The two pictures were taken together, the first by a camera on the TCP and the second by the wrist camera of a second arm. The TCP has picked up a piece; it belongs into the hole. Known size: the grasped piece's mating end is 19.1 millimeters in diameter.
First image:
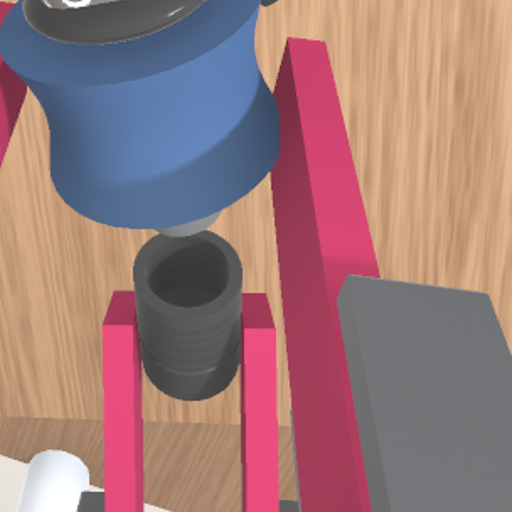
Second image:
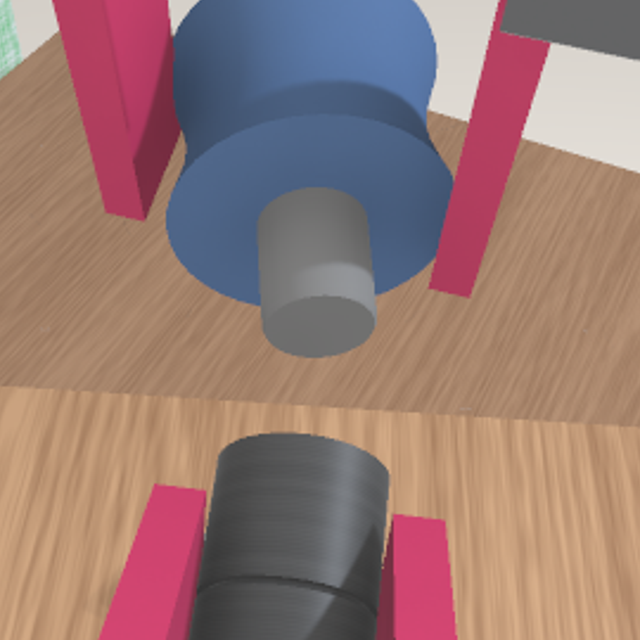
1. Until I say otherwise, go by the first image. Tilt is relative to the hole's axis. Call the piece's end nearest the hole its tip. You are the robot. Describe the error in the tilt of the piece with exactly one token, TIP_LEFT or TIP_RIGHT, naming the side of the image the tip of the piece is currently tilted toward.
TIP_RIGHT
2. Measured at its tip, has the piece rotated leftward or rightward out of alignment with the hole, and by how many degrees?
Rightward, 9.7°
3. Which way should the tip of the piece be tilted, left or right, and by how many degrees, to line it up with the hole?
Left, 9.7 degrees
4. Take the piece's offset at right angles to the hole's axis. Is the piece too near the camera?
Yes
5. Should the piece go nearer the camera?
No
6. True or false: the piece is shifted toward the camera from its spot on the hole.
True
